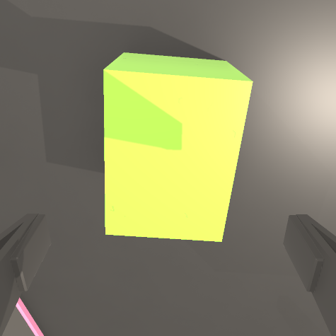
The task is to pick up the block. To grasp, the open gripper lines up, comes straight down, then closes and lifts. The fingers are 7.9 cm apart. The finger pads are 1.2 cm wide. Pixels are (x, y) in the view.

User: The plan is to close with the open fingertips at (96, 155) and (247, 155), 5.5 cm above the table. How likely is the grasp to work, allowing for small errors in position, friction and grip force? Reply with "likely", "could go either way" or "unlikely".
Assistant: likely
